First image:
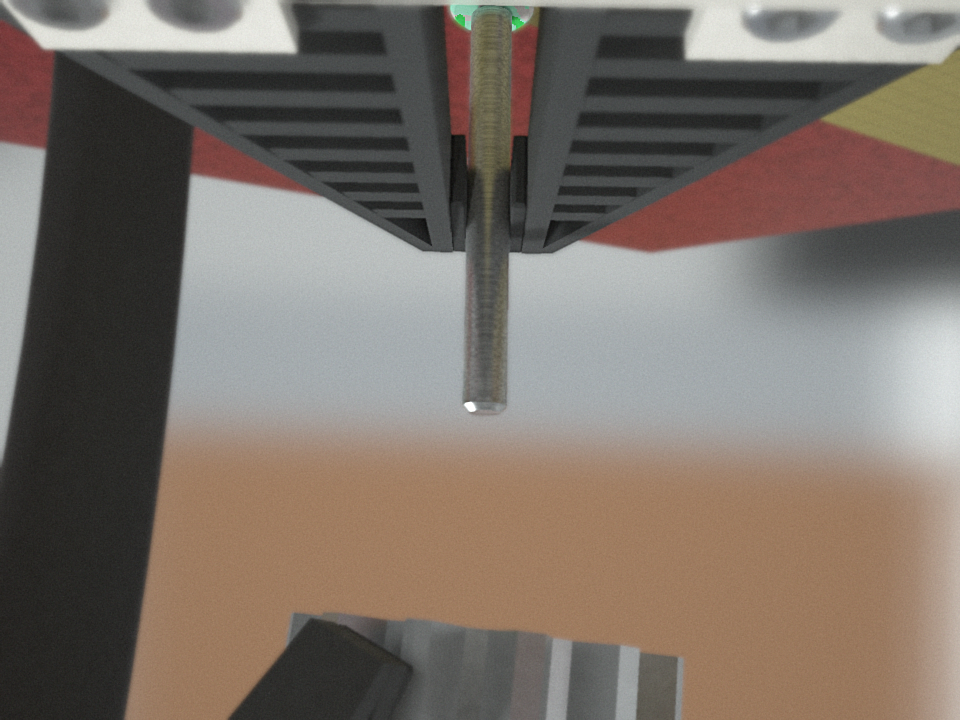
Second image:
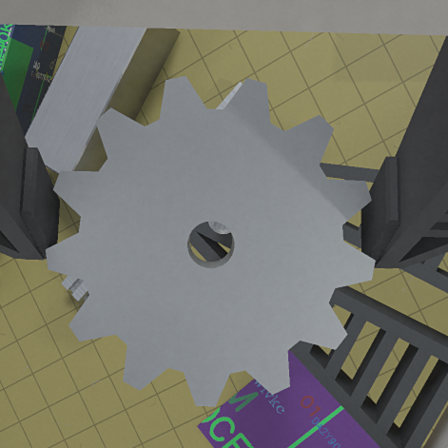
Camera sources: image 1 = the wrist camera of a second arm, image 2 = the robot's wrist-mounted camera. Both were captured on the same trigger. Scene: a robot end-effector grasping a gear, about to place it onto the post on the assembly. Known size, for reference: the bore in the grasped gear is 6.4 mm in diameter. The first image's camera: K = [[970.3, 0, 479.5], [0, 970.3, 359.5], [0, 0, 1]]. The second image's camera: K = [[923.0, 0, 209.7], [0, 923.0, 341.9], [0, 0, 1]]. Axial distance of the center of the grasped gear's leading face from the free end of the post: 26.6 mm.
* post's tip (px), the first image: [484, 413]
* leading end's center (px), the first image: [486, 638]
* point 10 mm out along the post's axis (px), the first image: [483, 494]
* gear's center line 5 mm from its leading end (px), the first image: [481, 684]
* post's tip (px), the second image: [223, 218]
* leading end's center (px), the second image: [210, 240]
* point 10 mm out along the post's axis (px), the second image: [217, 223]
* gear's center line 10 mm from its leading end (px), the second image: [210, 243]
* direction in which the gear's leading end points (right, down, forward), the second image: [0.00, -0.16, 0.99]
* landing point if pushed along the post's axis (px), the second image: [226, 224]
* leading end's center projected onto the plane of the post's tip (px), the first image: [490, 411]

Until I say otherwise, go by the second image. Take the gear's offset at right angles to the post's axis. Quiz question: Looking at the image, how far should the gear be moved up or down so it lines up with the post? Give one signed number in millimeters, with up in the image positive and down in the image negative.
+1.1 mm

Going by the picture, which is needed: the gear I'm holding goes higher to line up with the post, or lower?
higher

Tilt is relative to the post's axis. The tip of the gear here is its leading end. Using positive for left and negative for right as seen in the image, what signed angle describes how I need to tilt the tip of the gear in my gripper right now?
-6°

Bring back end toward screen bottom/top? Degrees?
Toward screen bottom, 3°
